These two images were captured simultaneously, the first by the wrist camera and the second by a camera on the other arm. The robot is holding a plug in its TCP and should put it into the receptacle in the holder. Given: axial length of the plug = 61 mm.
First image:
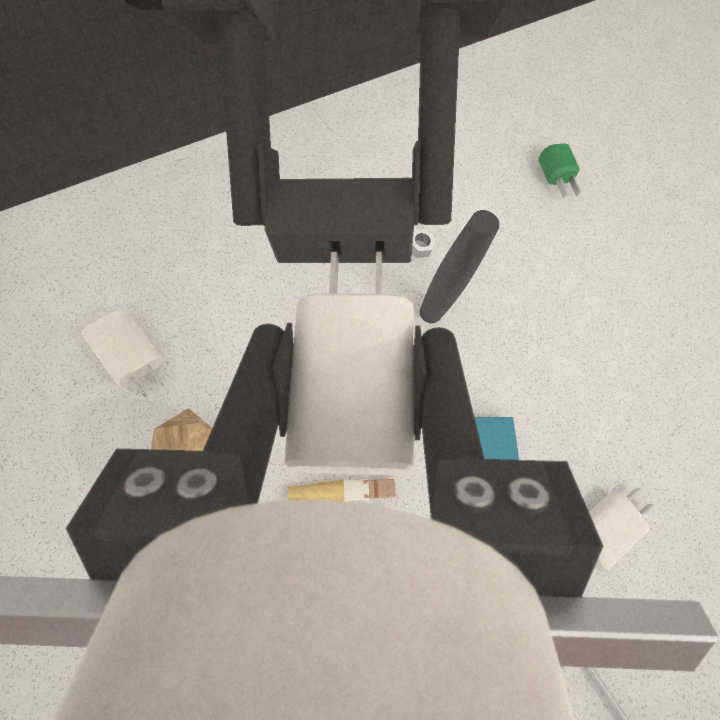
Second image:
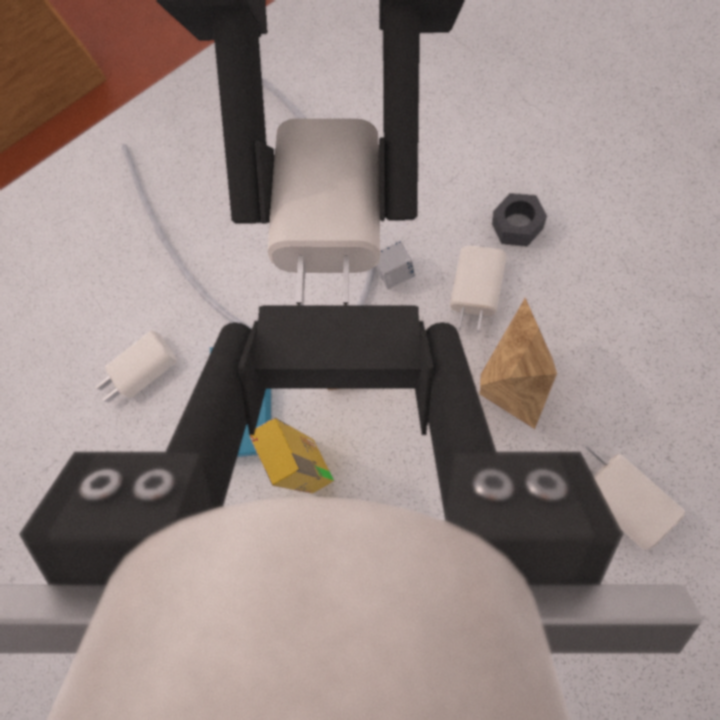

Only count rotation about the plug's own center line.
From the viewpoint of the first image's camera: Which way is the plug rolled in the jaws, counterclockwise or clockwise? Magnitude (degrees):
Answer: Counterclockwise, 2.0°
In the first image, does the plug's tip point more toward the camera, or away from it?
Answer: Away
